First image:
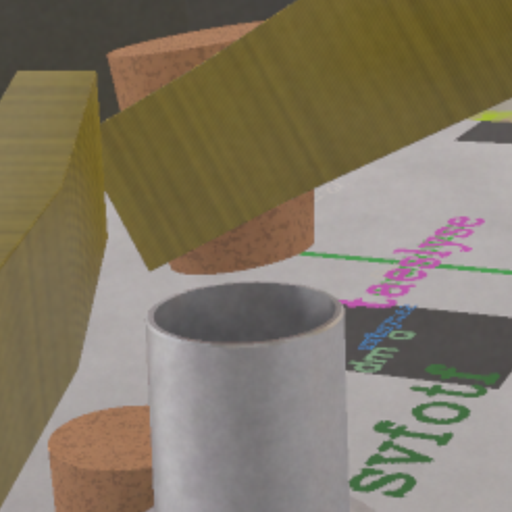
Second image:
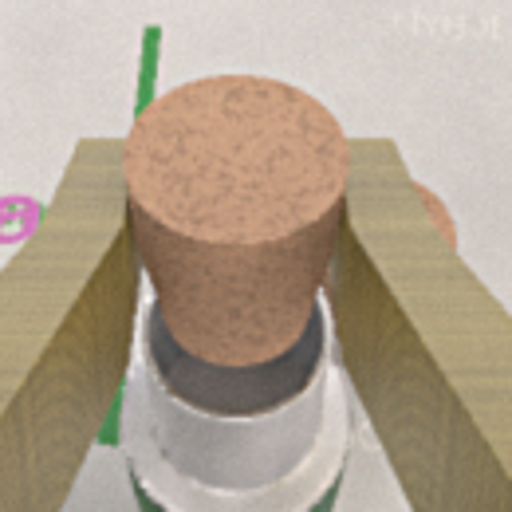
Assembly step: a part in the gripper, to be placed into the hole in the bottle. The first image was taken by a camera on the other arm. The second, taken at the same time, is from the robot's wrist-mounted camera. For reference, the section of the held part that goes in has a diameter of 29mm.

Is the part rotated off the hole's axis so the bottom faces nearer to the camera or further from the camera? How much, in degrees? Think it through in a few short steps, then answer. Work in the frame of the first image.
If it were straight, the part would be seen about 73° from end-on
It's seen about 77° from end-on
Its tail end leans 77 - 73 = 4° further from the camera, so its bottom points nearer to the camera
Final answer: nearer, 4°
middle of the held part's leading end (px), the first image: (242,253)
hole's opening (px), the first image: (244,310)
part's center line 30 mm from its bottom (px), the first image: (209,69)
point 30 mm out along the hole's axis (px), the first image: (237,127)
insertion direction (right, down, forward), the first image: [0.03, 0.99, 0.15]
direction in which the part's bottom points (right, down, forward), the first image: [0.17, 0.98, 0.10]
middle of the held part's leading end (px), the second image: (236,301)
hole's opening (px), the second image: (236,326)
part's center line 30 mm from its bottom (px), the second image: (236,177)
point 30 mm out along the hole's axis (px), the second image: (236,238)
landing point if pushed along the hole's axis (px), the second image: (236,326)
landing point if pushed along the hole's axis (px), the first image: (244,310)
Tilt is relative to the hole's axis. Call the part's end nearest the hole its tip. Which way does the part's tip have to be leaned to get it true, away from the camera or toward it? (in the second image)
Away
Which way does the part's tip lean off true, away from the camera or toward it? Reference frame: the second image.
Toward
